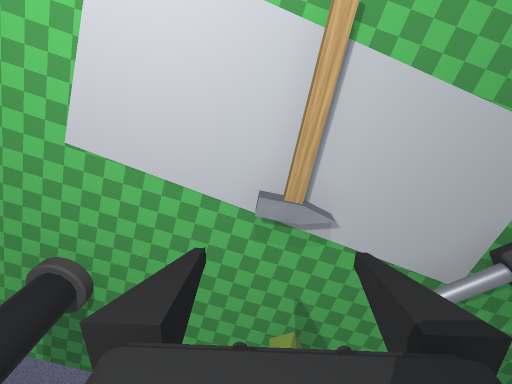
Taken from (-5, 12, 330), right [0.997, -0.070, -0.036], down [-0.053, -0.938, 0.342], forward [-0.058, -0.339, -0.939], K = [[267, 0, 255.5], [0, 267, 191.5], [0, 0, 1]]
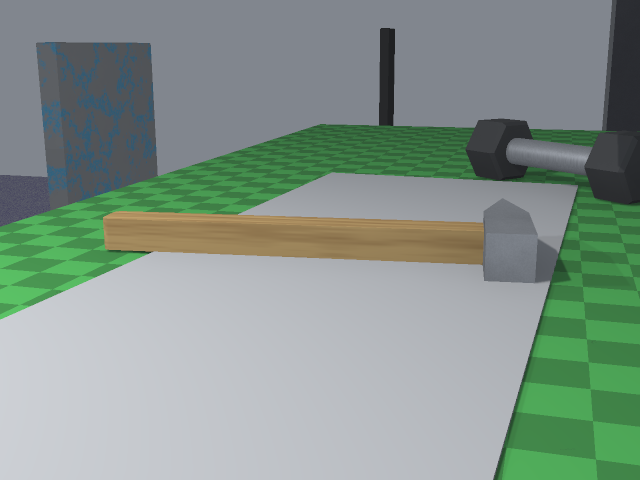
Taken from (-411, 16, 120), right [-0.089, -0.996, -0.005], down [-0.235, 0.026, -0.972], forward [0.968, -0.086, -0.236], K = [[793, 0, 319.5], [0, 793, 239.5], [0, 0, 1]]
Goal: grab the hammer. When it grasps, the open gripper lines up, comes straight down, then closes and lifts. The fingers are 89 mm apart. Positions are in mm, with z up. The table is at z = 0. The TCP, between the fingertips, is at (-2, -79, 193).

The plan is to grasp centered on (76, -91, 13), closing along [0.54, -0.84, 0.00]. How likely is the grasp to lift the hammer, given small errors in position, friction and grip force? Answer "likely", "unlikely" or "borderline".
unlikely
